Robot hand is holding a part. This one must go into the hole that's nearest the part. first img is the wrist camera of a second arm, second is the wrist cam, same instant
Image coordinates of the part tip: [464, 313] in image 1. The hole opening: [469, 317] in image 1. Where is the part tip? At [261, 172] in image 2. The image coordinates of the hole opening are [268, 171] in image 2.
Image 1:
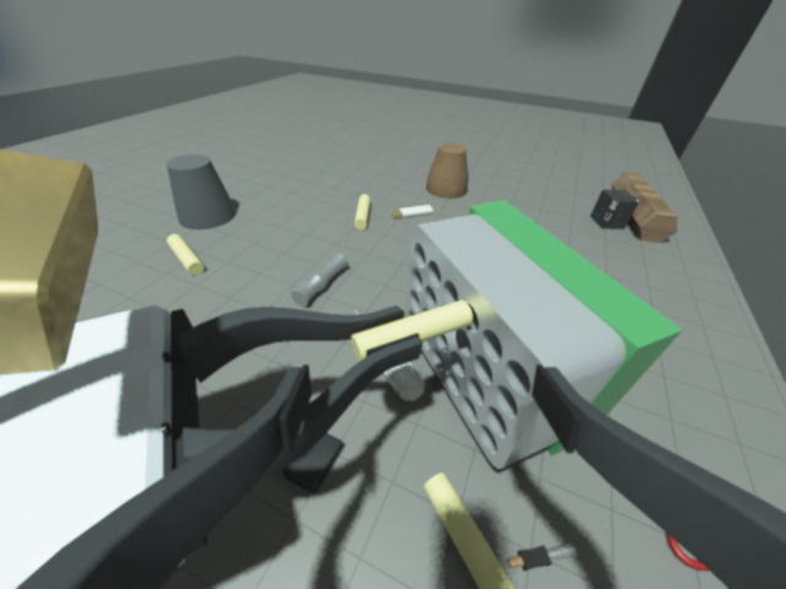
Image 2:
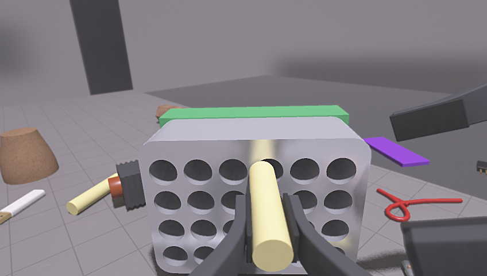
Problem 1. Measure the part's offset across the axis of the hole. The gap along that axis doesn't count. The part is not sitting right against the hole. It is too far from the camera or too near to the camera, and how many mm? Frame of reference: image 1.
Too far from the camera, by 3 mm.
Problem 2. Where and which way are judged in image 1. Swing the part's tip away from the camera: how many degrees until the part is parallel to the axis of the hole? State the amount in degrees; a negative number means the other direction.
-1.1
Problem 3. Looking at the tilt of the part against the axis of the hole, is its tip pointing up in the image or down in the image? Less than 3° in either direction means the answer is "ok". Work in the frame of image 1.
ok
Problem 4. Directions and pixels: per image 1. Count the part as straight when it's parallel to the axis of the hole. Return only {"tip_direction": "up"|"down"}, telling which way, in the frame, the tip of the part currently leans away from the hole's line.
{"tip_direction": "up"}
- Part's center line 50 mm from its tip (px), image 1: [381, 340]
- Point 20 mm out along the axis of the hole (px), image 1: [437, 327]
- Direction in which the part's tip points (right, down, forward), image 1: [0.91, -0.26, 0.33]
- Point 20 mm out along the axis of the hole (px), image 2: [270, 189]
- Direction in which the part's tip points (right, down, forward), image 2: [0.00, -0.34, 0.94]
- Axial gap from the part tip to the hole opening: 1 mm
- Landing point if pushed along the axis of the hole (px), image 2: [261, 172]
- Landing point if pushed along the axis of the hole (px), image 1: [465, 312]
